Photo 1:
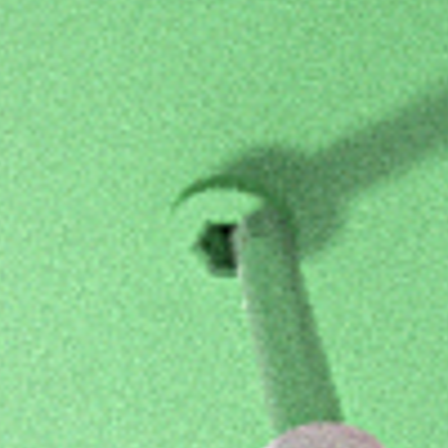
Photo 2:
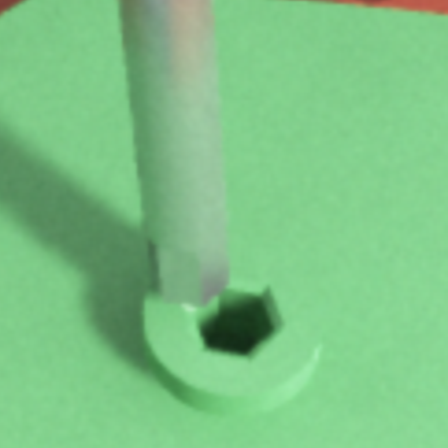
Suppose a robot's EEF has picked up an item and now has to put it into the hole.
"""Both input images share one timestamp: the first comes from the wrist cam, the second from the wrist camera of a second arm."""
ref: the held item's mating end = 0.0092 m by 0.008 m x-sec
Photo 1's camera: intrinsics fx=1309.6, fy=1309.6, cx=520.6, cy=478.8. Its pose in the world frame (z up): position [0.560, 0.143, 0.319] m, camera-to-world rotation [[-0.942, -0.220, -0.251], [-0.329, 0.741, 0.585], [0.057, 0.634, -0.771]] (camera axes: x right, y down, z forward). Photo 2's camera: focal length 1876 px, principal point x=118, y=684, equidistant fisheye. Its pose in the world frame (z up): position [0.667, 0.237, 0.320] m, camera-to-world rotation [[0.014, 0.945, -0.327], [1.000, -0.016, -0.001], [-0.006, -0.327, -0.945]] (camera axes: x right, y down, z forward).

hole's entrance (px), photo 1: x=229, y=249
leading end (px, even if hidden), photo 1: x=260, y=233
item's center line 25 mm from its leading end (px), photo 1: x=281, y=316
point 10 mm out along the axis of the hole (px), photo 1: x=222, y=282
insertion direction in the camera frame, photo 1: [-0.06, -0.63, 0.77]
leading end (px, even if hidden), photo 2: x=190, y=282
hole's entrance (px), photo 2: x=233, y=316
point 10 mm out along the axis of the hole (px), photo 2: x=237, y=269
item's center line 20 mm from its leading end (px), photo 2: x=179, y=155
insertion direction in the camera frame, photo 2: [0.01, 0.33, 0.95]
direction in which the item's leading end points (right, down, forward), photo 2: [0.09, 0.50, 0.86]
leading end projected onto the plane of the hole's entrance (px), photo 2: x=190, y=287
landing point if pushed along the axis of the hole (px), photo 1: x=261, y=230
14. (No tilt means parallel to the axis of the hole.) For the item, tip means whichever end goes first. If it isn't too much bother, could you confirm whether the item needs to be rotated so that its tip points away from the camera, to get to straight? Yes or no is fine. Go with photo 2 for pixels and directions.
Yes
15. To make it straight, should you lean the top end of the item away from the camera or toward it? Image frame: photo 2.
toward
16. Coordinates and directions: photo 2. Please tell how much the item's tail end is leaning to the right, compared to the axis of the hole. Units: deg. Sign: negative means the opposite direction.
-6
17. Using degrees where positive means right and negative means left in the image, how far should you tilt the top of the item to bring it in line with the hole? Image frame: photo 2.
6°
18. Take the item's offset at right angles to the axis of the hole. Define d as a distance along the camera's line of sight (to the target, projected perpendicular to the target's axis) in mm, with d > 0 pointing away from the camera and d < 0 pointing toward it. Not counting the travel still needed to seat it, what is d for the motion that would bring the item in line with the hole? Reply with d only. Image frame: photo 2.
-3
